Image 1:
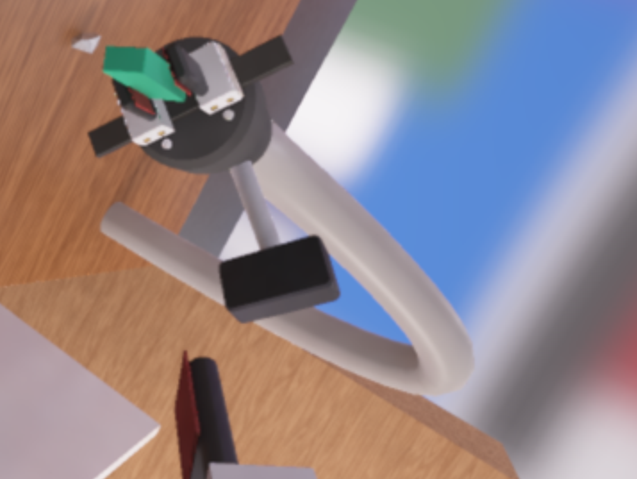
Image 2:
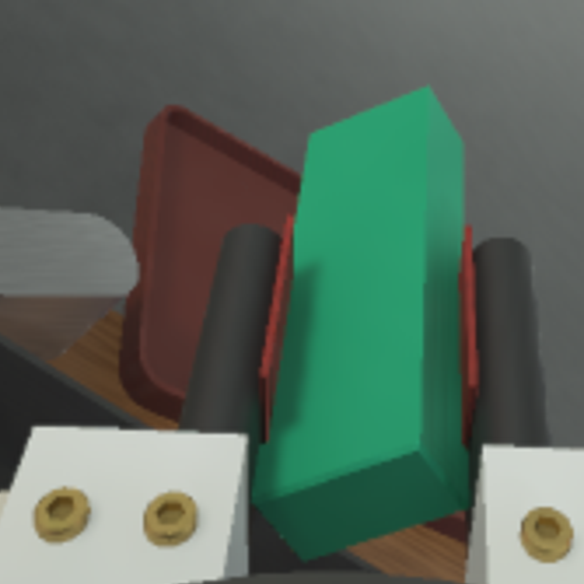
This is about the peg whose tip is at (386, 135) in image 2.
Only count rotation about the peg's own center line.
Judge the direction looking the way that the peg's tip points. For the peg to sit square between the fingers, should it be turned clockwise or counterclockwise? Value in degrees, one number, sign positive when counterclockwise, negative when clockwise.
-31

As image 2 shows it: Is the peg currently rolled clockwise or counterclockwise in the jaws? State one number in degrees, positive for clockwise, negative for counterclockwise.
-31
